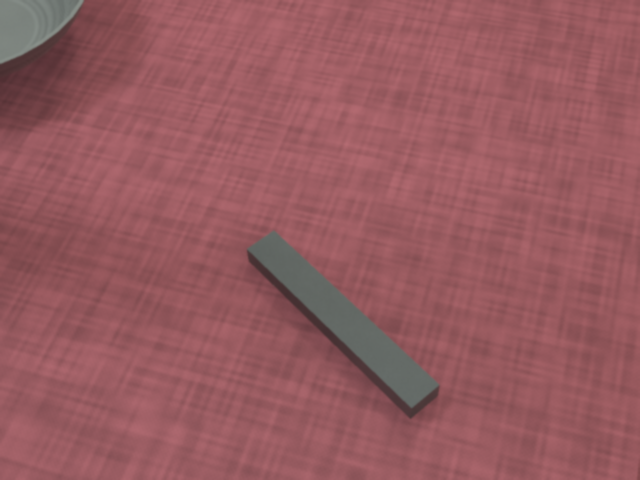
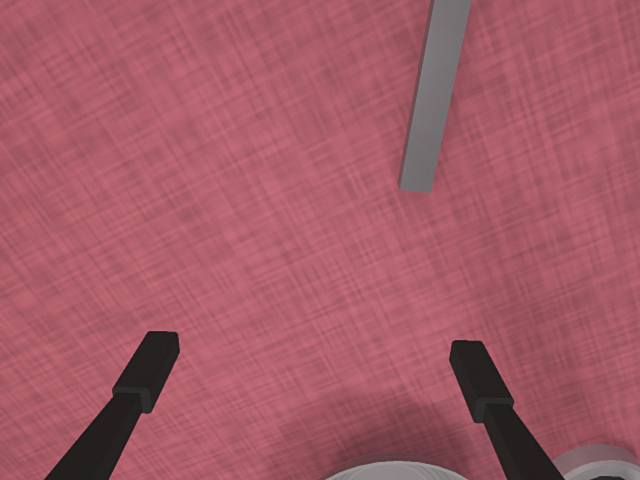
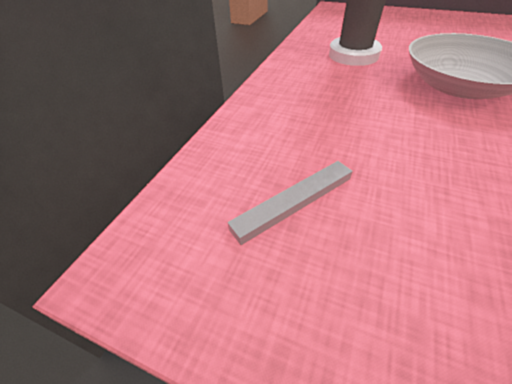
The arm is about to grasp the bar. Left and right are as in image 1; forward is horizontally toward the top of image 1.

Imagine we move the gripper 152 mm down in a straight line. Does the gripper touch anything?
No
